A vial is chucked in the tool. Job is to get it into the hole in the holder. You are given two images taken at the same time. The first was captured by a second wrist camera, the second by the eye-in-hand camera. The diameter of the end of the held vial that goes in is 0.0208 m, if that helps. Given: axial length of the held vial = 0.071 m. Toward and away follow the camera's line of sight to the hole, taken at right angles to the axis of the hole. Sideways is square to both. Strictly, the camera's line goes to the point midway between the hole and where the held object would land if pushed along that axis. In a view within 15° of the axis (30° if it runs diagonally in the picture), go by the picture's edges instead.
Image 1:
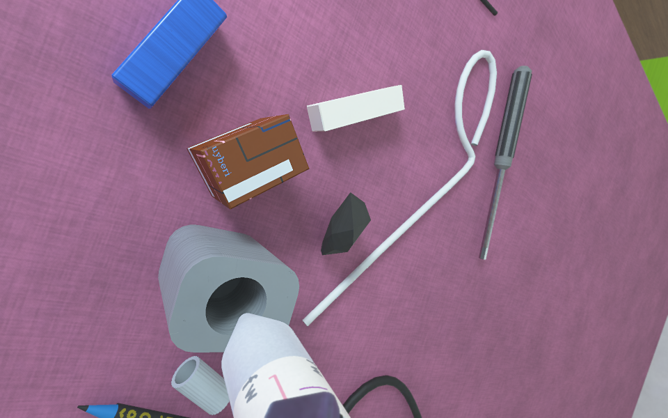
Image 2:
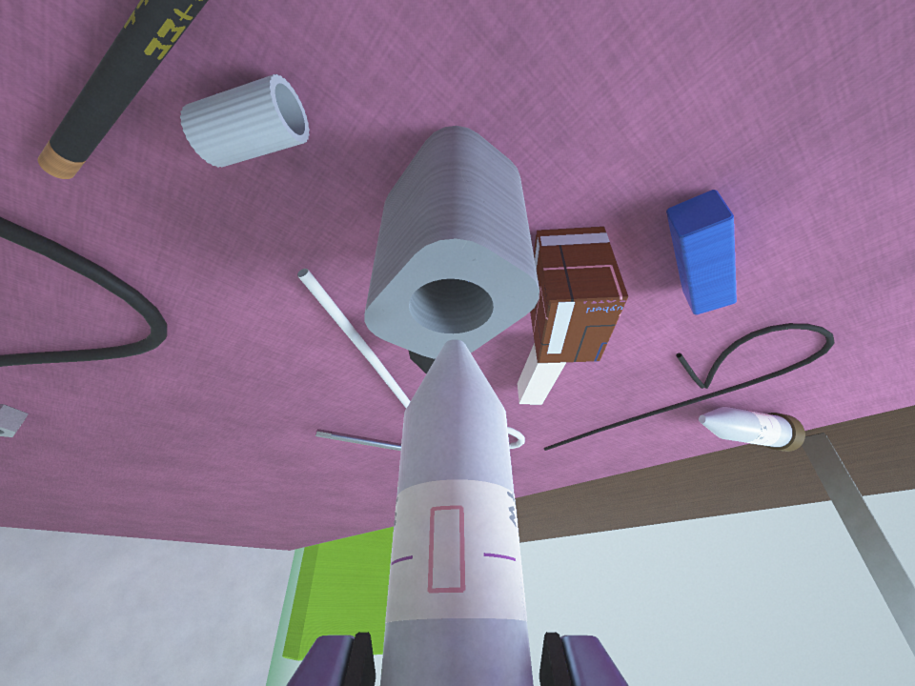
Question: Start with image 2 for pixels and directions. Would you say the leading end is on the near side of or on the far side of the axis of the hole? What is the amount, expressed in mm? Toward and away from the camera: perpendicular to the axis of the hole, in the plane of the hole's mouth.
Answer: Near side, 0.3 mm

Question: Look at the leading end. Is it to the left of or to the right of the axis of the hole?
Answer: Right

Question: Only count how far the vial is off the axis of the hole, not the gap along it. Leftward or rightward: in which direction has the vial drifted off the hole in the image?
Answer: Rightward

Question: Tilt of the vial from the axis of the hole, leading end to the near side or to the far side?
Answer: Far side
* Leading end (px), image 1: (246, 320)
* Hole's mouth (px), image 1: (237, 306)
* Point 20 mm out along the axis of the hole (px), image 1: (256, 335)
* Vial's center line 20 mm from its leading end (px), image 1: (262, 358)
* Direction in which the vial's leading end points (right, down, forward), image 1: [-0.46, -0.20, 0.86]
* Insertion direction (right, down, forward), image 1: [-0.53, -0.18, 0.83]
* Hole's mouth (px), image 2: (451, 308)
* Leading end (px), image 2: (454, 346)
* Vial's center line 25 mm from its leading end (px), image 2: (455, 446)
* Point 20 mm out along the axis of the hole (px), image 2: (450, 377)
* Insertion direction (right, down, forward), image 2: [0.00, -0.82, 0.57]
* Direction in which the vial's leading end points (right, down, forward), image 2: [-0.01, -0.77, 0.64]
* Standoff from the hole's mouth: 11.9 mm
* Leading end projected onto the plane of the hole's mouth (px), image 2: (454, 308)
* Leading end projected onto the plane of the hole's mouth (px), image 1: (236, 304)
